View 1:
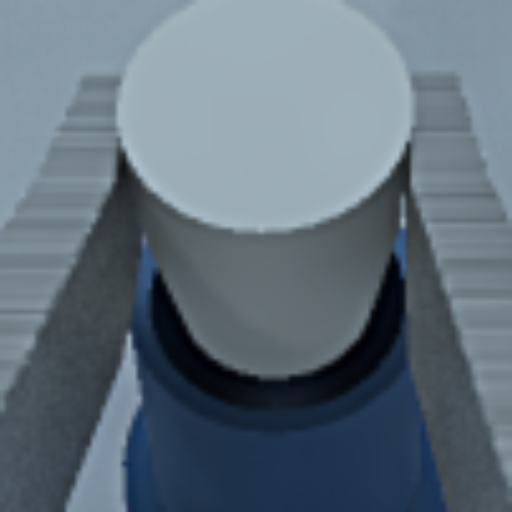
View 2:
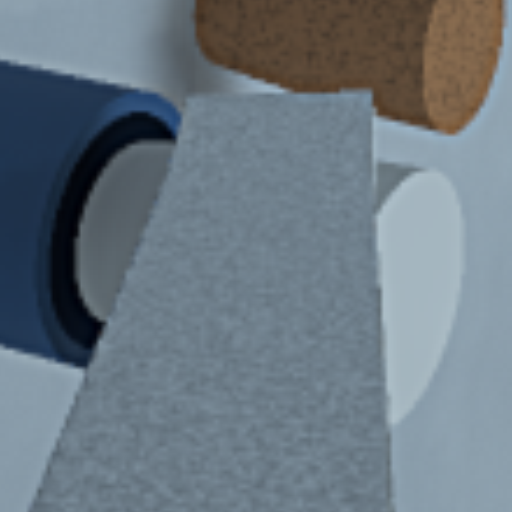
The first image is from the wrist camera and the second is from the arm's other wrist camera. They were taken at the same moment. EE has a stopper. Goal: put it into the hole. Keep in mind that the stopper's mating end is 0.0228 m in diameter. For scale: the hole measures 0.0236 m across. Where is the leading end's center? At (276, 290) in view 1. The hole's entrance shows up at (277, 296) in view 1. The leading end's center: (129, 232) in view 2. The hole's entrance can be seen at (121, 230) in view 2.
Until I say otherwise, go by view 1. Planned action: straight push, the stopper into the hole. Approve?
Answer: Yes. It's lined up and straight, so push it straight in.
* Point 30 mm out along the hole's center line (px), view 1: (267, 113)
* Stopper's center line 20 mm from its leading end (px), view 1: (269, 172)
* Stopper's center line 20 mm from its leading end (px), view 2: (308, 276)
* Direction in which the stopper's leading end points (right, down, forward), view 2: [-0.88, -0.18, 0.44]
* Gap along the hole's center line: 1.0 mm
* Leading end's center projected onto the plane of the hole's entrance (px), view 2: (121, 229)
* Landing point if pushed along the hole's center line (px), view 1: (276, 296)
